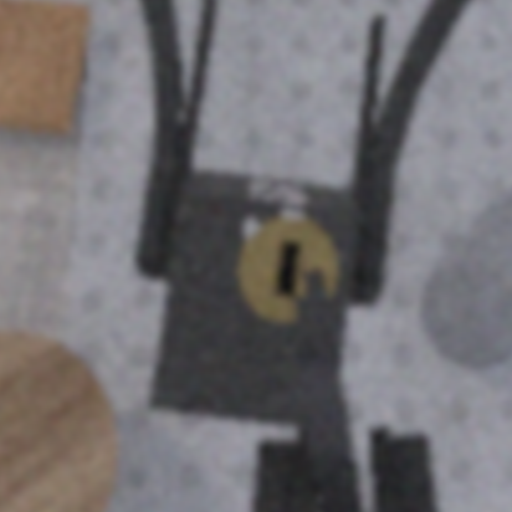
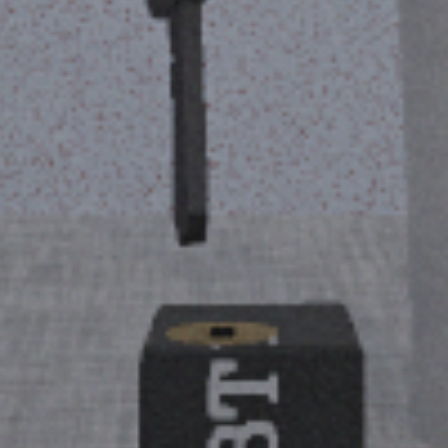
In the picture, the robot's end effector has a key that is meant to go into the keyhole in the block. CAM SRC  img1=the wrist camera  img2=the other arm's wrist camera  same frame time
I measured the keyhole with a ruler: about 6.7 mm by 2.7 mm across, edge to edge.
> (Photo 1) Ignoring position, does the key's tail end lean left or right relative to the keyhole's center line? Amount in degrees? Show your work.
Tip at [316, 286]
30 mm back along its center line: [330, 407]
If it were straight, that would be at [323, 336]
The difference has a component of 7.1 px right
At about 9.79 px/mm, that's 7.1 / 9.79 = 0.7 mm
Its tail end leans asin(0.7 / 30) = 1° that way, so its tip points left
Answer: right, 1°

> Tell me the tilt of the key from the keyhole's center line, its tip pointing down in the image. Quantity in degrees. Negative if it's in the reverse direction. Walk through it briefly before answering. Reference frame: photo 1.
Tip at [316, 286]
30 mm back along its center line: [330, 407]
If it were straight, that would be at [323, 336]
The difference has a component of 72.4 px down in the image
At about 10.71 px/mm, that's 72.4 / 10.71 = 6.8 mm
Its tail end leans asin(6.8 / 30) = 13° that way, so its tip points up in the image
Answer: -13

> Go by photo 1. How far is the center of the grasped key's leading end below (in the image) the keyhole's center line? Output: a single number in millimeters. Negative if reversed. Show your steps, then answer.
Tip at [316, 286], keyhole at [288, 268]
Gap along the axis ≈ 9.3 mm
Pushed straight in, it lands at [314, 274]
Its miss has a component of 5.6 px down in the image
Scale that way ≈ 8.48 px/mm
Offset = 5.6 / 8.48 = 0.7 mm
Answer: 0.7

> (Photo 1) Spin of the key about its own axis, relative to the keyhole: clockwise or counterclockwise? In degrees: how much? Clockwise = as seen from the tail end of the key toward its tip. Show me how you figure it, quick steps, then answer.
Across its tip, its midline runs from [306, 288] to [326, 284]
Matched to the keyhole, that would run from [306, 285] to [326, 287]
So it's rolled about 18° counterclockwise
Answer: counterclockwise, 18°

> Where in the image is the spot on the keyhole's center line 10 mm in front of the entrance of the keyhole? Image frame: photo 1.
[288, 282]

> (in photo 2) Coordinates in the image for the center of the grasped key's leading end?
[191, 244]

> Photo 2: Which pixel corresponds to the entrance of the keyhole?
[222, 332]

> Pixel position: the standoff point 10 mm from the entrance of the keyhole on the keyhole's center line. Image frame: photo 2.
[222, 237]

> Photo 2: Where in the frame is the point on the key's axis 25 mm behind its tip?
[184, 23]

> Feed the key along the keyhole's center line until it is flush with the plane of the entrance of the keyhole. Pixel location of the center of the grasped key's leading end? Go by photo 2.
[191, 332]

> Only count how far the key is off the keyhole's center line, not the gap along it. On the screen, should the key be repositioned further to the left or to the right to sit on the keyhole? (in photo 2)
It should be repositioned further to the right.

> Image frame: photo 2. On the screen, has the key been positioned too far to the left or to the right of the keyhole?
It has been positioned too far to the left.
